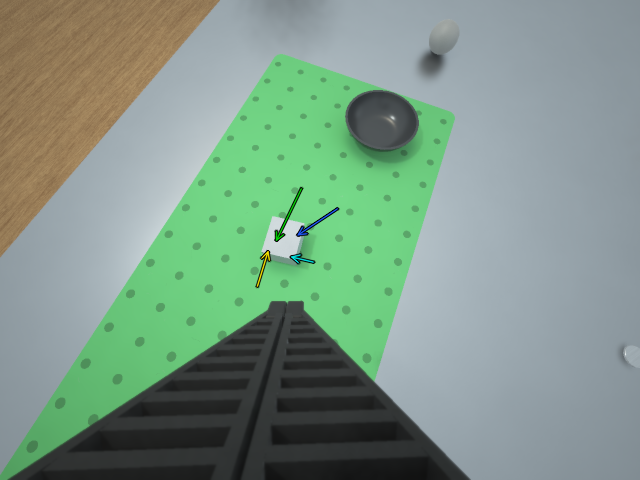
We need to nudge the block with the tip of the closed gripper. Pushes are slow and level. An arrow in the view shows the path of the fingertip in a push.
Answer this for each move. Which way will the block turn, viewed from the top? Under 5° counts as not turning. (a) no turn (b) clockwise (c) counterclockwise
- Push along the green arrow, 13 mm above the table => c
